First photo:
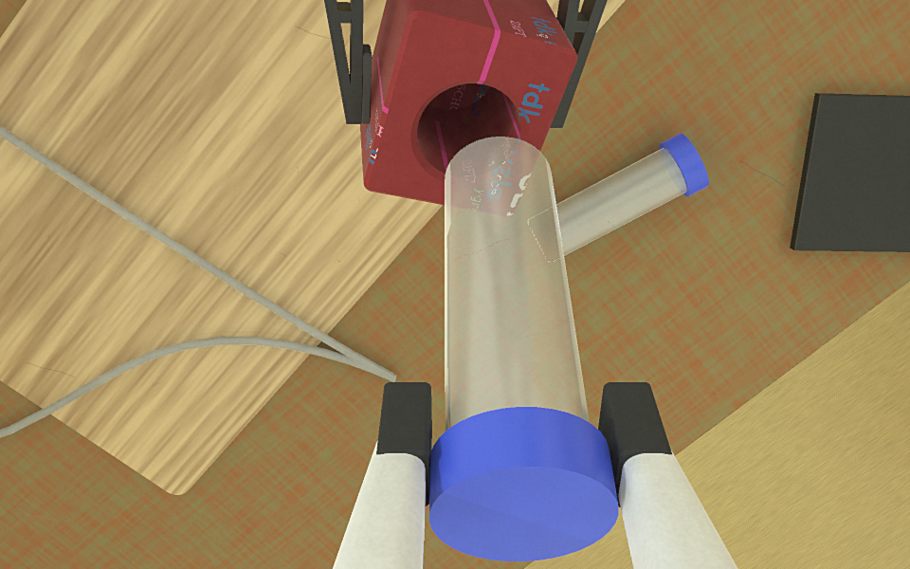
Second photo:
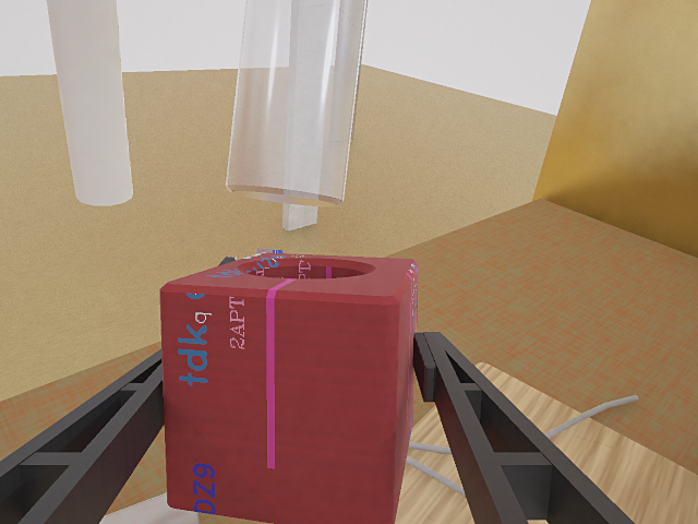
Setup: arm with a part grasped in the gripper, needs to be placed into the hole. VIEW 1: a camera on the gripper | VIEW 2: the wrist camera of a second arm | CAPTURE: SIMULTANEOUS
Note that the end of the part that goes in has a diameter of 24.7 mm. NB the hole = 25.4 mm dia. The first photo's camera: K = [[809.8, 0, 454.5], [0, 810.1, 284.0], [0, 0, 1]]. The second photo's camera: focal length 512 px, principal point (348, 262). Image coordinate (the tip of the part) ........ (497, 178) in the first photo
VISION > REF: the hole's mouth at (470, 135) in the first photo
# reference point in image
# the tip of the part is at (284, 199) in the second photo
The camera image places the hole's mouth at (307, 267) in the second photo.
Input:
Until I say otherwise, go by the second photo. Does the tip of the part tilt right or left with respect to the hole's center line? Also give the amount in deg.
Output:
Left, 6°

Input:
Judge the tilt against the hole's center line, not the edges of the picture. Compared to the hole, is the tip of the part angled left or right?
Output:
Left.

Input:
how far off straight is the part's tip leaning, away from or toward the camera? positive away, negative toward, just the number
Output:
-6°

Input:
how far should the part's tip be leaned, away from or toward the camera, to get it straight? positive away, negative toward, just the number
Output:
+6°

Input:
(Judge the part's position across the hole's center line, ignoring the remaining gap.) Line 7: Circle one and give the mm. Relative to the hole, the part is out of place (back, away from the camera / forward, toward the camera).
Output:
Back, away from the camera, 4.0 mm

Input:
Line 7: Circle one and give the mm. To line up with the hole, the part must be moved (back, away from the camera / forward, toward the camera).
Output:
Forward, toward the camera, 4.0 mm

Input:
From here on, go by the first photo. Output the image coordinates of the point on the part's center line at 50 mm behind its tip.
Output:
(510, 342)

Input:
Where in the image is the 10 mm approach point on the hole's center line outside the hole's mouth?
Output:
(475, 156)

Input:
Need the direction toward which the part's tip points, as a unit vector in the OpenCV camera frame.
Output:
[-0.01, -0.71, 0.70]

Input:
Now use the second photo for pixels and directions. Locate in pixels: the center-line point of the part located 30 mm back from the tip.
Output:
(300, 56)

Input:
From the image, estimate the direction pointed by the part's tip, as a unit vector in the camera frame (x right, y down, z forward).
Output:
[-0.11, 0.99, 0.03]

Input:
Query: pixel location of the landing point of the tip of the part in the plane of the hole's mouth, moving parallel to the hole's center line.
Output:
(284, 264)

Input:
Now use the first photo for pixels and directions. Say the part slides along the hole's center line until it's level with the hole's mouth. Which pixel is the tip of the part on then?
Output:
(488, 148)
